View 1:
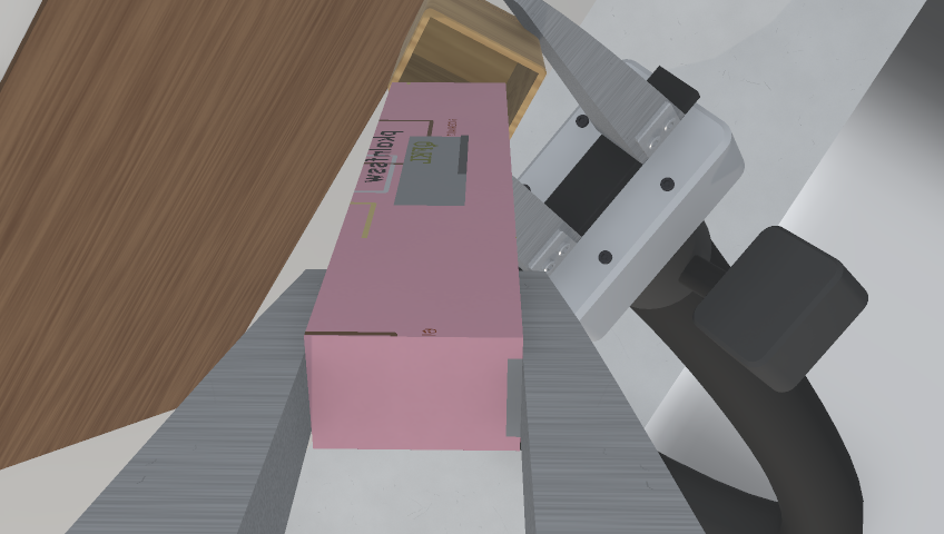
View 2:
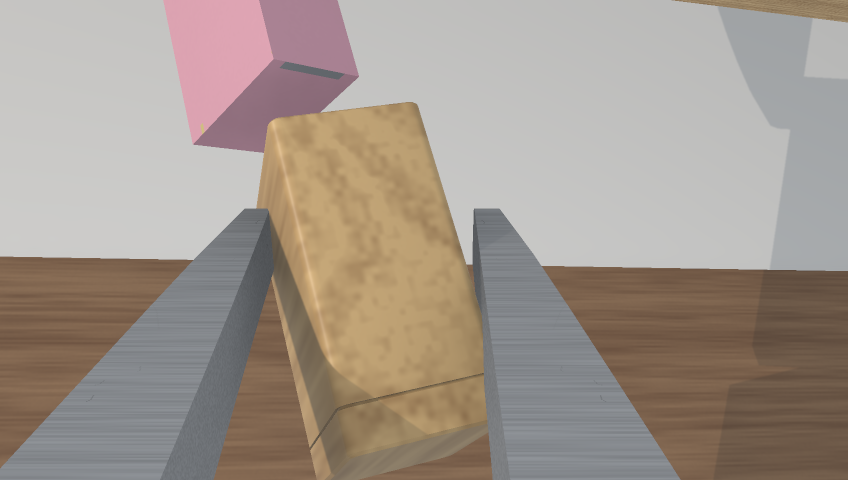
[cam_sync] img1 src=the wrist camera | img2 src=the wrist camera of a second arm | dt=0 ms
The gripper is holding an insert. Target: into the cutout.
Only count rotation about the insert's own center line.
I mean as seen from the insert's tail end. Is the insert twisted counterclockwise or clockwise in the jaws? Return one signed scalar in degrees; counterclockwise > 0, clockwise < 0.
0
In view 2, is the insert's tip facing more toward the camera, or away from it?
Toward
